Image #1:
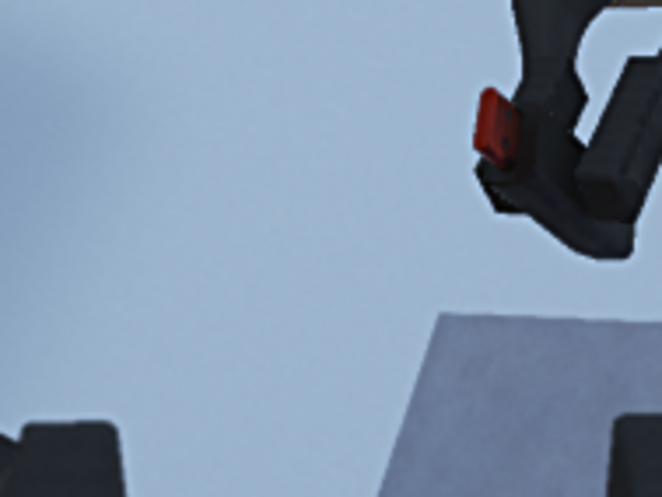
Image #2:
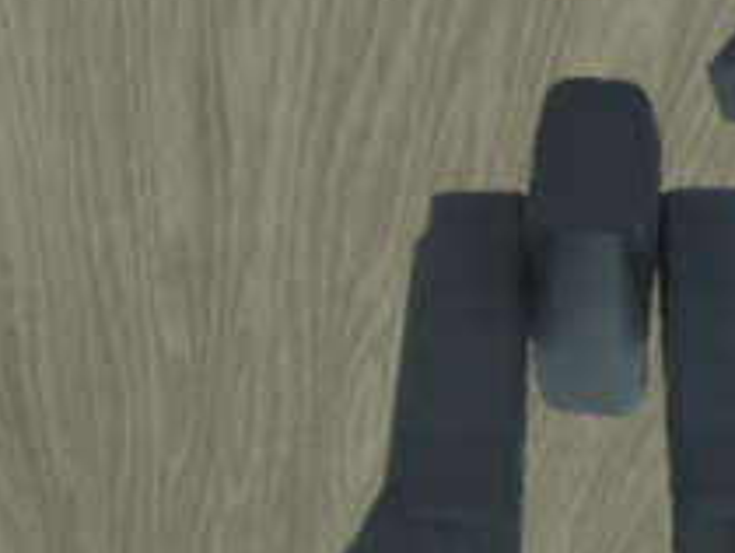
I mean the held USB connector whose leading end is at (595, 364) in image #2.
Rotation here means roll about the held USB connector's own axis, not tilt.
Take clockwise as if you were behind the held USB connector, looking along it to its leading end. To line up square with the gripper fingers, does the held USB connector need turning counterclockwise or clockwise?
Counterclockwise
